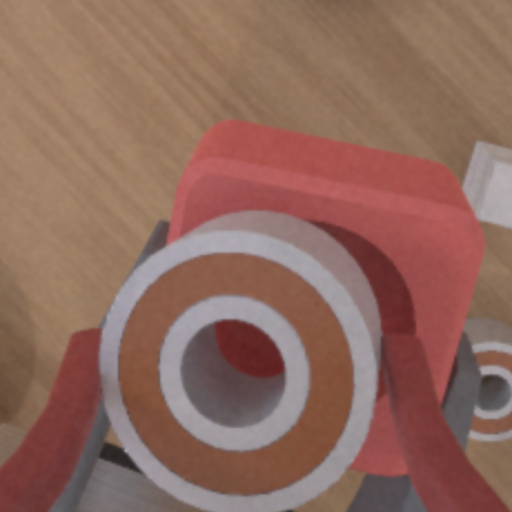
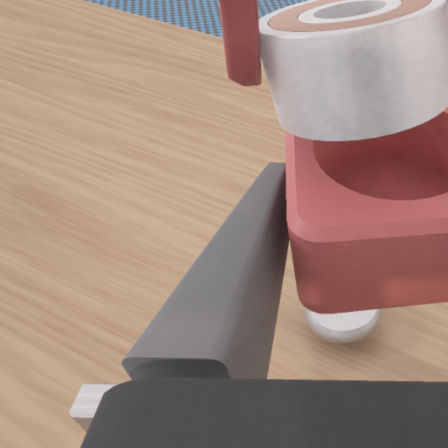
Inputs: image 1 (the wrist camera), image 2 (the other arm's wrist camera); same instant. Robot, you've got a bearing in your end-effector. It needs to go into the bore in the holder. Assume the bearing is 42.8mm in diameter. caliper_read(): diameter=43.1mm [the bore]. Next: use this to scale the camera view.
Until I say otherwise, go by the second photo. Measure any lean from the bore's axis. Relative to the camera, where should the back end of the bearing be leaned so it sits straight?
Toward the camera
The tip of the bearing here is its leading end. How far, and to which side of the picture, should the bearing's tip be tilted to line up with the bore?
11° to the left
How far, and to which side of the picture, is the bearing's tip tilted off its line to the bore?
11° to the right
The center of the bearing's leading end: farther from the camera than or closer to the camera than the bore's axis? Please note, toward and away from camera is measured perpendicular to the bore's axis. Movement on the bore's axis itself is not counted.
farther
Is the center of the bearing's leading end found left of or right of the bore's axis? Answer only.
left
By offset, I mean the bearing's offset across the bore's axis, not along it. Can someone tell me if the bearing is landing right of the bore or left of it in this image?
It's landing left of it.
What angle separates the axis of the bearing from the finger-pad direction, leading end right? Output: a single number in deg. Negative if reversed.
10
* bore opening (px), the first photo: (301, 325)
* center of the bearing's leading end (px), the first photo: (259, 331)
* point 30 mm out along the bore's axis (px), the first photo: (295, 426)
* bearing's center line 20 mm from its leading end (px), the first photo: (234, 370)
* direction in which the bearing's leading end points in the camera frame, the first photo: [0.18, 0.03, 0.98]
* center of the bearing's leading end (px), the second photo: (365, 102)
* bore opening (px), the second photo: (397, 144)
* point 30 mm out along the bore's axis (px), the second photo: (405, 29)
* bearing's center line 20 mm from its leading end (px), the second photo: (350, 15)
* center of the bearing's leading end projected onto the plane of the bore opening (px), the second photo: (365, 138)
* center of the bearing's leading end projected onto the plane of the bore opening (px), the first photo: (264, 301)
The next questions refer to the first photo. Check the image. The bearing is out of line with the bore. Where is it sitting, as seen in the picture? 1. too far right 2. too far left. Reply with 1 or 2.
2
